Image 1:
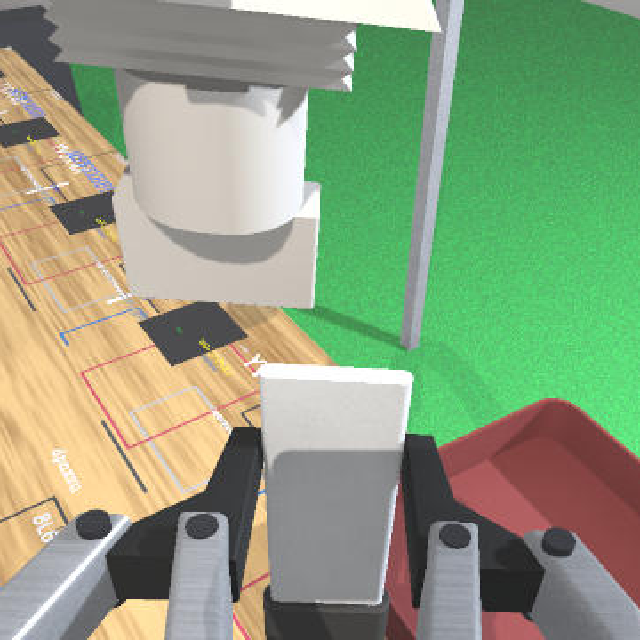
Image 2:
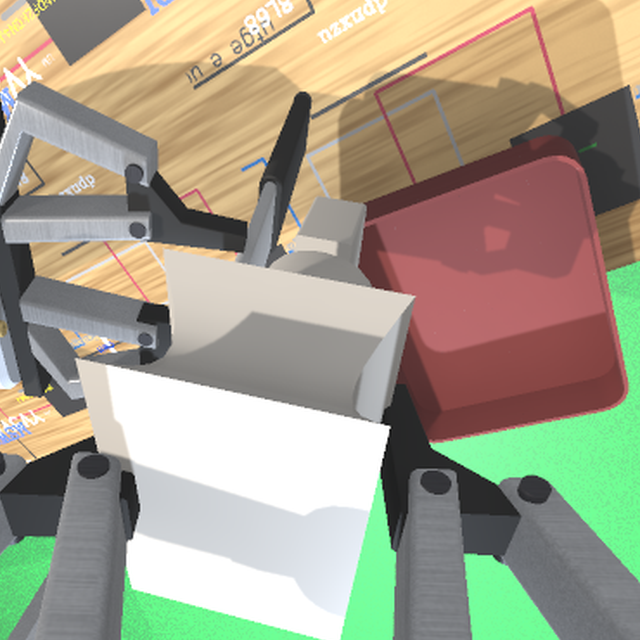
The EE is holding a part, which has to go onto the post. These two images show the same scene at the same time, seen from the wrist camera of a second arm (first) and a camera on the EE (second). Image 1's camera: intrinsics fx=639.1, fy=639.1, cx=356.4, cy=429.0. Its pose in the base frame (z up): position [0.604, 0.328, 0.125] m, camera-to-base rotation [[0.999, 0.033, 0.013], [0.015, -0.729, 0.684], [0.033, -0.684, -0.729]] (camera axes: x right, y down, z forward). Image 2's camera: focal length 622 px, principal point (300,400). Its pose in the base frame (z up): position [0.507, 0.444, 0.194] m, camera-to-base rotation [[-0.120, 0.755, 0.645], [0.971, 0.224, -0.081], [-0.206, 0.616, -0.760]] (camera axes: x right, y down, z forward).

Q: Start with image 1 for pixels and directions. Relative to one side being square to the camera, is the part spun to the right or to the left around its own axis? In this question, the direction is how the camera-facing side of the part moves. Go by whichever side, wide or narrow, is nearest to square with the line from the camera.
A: Left
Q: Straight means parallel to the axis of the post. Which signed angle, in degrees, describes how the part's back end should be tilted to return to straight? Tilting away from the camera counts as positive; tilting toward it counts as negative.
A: +7°
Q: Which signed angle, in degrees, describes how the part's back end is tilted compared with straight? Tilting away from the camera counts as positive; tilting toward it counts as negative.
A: -7°
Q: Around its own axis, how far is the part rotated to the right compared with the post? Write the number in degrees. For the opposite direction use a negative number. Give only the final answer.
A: 3
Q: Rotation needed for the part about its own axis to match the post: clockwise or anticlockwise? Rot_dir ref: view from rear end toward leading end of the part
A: Clockwise
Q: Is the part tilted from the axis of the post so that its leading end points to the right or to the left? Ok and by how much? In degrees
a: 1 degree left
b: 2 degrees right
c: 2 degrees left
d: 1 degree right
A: c
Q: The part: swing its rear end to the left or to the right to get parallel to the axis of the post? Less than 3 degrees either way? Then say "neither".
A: neither
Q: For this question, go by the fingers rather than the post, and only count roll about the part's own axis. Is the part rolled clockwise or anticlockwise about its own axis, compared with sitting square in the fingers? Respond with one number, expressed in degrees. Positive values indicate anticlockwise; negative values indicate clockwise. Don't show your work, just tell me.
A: 0
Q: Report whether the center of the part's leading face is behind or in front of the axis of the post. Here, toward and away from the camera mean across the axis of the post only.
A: Behind
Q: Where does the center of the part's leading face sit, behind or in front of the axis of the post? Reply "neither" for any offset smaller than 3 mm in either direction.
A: Behind
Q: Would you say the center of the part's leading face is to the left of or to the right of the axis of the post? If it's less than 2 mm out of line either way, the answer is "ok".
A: Left
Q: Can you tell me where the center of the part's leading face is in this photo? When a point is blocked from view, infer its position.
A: (226,284)
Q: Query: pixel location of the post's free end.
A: (336,373)
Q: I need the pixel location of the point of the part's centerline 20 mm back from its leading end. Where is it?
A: (220,186)
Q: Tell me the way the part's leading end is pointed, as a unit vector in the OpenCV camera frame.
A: [-0.11, 0.66, 0.74]
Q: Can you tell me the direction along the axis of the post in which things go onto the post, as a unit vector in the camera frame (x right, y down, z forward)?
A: [-0.06, 0.75, 0.66]
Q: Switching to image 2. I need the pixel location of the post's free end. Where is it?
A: (232,317)
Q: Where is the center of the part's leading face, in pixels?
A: (333,263)
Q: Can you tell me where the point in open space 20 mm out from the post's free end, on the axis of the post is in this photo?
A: (216,362)
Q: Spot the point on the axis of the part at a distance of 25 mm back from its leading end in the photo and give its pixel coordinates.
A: (311,321)
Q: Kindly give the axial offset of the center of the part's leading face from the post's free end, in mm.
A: 1.6
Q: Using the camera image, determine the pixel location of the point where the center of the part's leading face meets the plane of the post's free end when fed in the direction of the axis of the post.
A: (334,260)
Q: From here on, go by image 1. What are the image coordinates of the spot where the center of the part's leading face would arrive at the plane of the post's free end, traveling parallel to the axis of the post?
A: (226,292)
